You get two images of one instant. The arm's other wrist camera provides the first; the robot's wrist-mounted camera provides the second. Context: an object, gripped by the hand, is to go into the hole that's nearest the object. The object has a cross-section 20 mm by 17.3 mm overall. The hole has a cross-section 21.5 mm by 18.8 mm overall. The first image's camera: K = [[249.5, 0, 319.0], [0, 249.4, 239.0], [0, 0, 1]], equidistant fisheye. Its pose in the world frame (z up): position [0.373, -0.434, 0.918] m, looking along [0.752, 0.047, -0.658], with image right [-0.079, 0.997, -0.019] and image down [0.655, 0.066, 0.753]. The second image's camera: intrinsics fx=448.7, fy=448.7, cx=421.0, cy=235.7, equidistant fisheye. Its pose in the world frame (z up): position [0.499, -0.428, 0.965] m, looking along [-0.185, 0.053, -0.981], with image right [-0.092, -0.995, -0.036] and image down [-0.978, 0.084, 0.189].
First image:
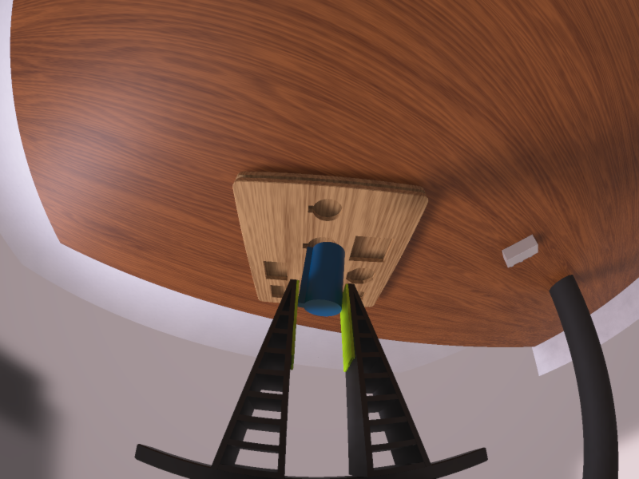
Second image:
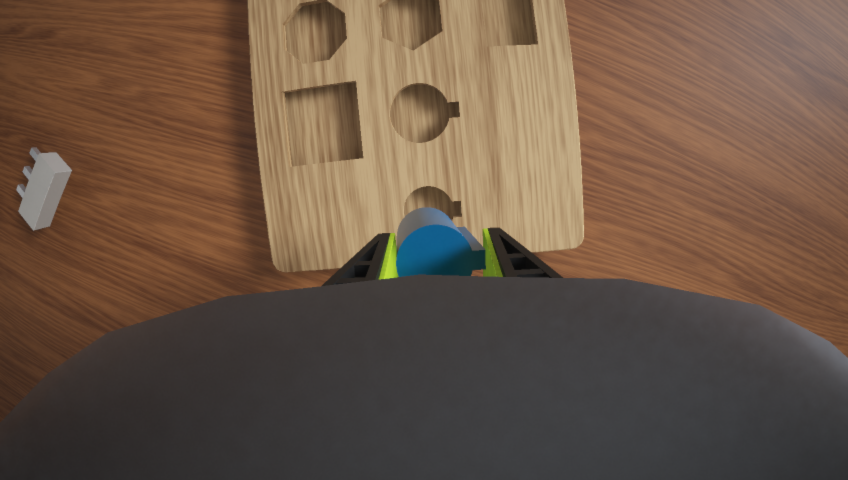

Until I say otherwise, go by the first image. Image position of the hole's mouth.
(327, 210)
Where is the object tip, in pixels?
(328, 252)
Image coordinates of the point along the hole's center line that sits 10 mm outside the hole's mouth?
(327, 221)
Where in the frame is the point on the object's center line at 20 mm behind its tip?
(325, 285)
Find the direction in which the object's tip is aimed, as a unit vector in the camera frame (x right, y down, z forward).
[0.11, -0.74, 0.66]
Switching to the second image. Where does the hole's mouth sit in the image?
(428, 211)
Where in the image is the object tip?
(426, 236)
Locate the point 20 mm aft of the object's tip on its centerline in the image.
(431, 251)
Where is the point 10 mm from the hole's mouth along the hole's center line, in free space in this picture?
(427, 215)
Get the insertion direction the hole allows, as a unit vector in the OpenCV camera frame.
[0.04, -0.19, 0.98]
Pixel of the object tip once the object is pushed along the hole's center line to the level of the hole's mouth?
(428, 218)
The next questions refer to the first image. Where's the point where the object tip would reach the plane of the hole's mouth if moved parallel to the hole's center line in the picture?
(328, 207)
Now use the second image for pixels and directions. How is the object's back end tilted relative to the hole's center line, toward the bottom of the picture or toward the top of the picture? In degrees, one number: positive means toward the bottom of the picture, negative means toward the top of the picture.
-1
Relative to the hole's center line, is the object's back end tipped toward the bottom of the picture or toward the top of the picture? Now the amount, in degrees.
1° up
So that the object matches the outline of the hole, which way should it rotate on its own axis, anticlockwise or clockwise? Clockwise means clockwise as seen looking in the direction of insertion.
anticlockwise
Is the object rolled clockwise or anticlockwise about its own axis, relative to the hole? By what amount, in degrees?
2° clockwise
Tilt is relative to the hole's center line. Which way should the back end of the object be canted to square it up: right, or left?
It should be canted left.
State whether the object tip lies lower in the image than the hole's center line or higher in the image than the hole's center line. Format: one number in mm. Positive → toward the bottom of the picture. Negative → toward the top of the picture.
2.6
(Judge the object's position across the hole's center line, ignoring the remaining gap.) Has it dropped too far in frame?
Yes
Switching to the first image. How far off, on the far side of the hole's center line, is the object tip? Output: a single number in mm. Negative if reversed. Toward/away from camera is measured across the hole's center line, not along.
-2.5
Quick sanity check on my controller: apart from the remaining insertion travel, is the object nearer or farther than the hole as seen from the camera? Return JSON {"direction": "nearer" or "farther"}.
{"direction": "nearer"}
